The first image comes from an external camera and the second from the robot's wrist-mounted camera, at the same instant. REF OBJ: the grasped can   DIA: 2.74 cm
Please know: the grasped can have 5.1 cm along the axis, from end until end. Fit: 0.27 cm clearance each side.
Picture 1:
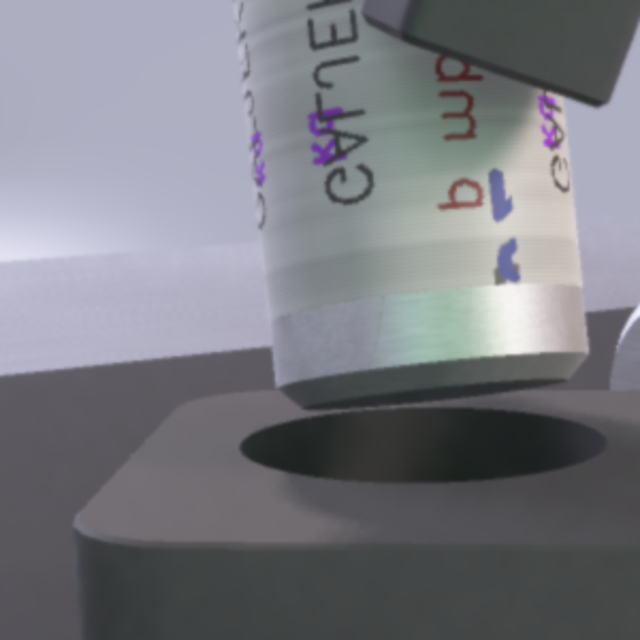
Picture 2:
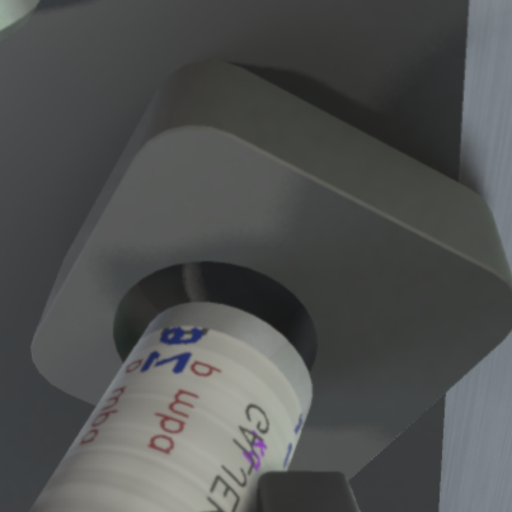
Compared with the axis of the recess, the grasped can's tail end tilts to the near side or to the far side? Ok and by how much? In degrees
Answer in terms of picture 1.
14° to the far side
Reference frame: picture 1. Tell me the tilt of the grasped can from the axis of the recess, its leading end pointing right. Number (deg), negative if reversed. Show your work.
Leading end at (434, 394)
20 mm back along its center line: (410, 165)
If it were straight, that would be at (432, 162)
The difference has a component of 22.1 px left
At about 11.63 px/mm, that's 22.1 / 11.63 = 1.9 mm
Its tail end leans asin(1.9 / 20) = 5° that way, so its leading end points right
So: +5
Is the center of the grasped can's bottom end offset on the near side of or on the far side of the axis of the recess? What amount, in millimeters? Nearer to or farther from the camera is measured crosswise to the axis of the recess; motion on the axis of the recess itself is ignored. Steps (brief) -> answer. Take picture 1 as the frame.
Picture 1: leading end at (434, 394), recess at (423, 442)
Picture 2: leading end at (228, 364), recess at (213, 342)
Let g be the gap along the axis, d the offset away from picture 1's camera, and s the offset to the right in picture 1
s ≈ 1.1 mm
In picture 1 it looks 4.1 mm out along the axis: 0.98 g + 0.21 d = 4.1
In picture 2 it looks 2.8 mm across the axis (right is positive): -0.95 d + 0.32 s = 2.8
Solving: g = 4.7 mm, d = -2.6 mm
So: 2.6 mm to the near side
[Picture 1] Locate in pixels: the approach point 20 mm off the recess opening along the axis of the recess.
(420, 215)
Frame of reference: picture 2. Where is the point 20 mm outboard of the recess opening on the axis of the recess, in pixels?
(200, 439)
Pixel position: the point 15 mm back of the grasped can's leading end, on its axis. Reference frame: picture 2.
(193, 434)
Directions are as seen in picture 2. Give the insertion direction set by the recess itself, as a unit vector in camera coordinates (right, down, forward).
[0.14, -0.58, 0.80]
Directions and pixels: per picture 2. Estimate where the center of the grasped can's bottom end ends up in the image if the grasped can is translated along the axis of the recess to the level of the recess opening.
(230, 343)
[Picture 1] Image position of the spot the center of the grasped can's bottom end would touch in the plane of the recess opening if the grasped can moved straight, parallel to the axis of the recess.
(435, 448)
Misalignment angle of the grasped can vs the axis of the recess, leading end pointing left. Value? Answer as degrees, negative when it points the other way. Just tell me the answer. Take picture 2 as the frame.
-15
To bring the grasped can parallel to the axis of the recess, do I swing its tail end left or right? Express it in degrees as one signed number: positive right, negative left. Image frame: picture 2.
+15
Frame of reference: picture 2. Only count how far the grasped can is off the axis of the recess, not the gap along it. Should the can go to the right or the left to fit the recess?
It should go to the left.
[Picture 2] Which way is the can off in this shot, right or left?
It's off to the right.
